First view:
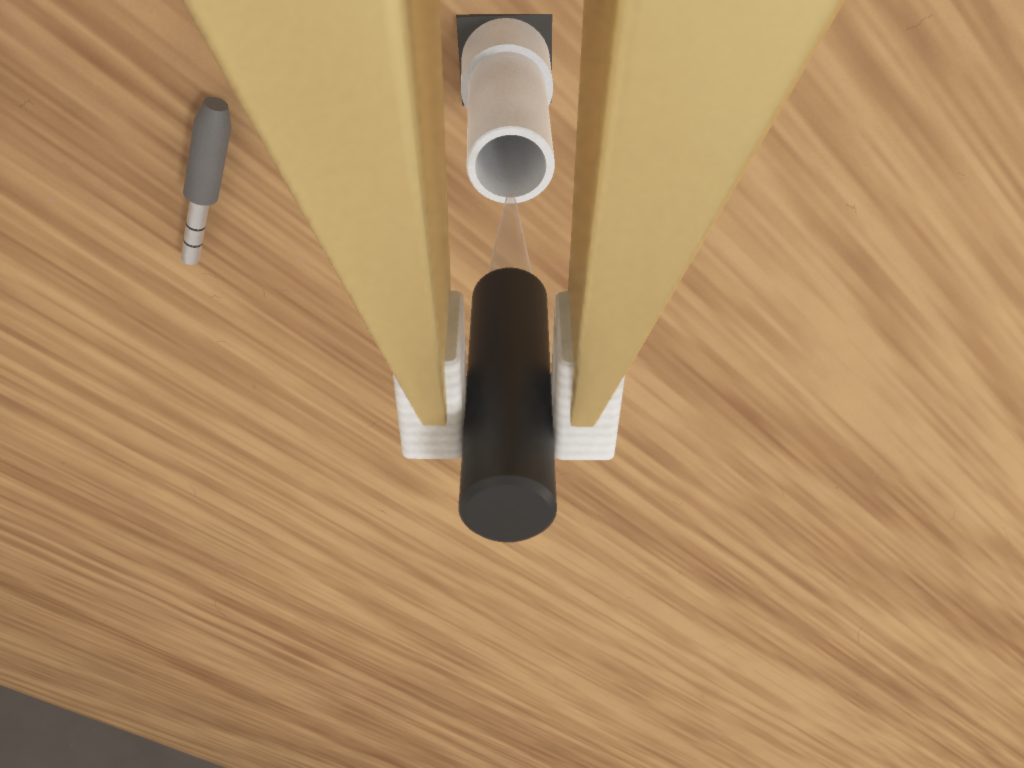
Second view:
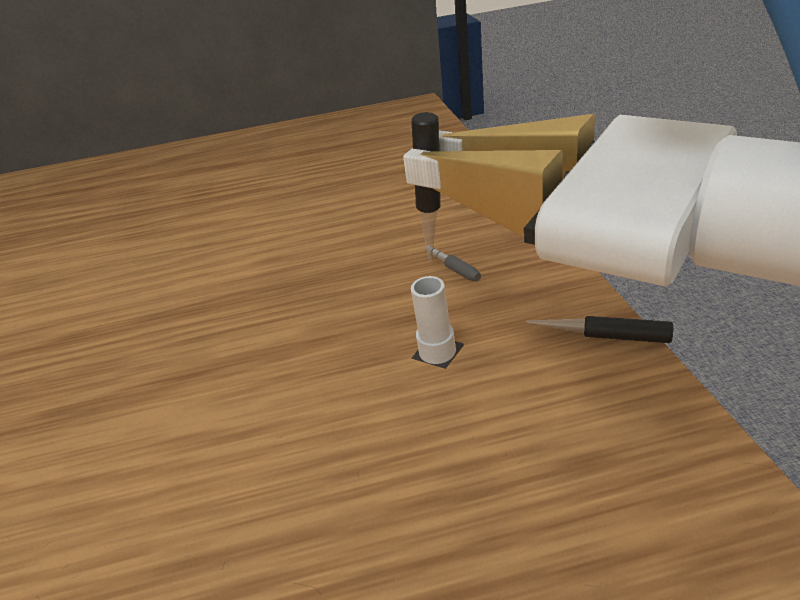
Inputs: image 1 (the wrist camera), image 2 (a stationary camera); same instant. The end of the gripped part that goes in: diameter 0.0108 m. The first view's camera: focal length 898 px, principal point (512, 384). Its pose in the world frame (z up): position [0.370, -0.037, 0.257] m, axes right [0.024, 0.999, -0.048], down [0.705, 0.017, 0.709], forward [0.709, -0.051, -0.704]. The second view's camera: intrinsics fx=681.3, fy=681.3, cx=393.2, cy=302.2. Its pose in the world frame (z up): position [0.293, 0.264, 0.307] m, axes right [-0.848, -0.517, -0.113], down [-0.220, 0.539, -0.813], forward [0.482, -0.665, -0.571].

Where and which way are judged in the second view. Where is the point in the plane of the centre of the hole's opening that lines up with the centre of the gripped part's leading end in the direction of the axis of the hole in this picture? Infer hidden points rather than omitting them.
(434, 287)
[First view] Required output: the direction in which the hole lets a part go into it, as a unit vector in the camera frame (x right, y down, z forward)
[-0.03, -0.71, 0.71]
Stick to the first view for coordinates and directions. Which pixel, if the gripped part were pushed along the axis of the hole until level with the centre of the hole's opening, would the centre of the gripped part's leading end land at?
(508, 150)
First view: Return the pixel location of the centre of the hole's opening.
(510, 167)
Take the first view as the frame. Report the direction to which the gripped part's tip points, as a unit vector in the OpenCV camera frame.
[0.00, -0.65, 0.76]
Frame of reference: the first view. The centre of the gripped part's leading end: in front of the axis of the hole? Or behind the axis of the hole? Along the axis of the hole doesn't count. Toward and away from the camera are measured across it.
In front
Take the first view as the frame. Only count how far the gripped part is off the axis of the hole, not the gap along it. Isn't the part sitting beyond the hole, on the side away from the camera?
No
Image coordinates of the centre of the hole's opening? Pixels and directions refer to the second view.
(427, 286)
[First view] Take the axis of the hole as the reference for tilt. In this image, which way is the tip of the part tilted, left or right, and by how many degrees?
Right, 2 degrees
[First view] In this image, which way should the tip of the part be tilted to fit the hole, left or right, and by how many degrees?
Left, 2 degrees
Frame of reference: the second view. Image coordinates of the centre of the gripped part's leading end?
(430, 261)
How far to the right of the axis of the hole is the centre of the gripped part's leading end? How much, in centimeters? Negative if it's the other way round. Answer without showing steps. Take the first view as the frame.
0.0
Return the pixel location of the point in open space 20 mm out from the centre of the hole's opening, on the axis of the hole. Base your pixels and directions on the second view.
(423, 261)
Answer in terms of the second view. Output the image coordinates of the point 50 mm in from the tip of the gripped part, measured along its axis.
(427, 192)
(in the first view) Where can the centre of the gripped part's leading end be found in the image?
(510, 197)
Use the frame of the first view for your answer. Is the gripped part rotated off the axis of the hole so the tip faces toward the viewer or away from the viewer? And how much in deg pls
Away, 5 degrees
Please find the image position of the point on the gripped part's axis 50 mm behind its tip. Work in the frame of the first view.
(509, 326)
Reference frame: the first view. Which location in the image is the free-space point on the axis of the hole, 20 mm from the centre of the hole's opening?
(512, 212)
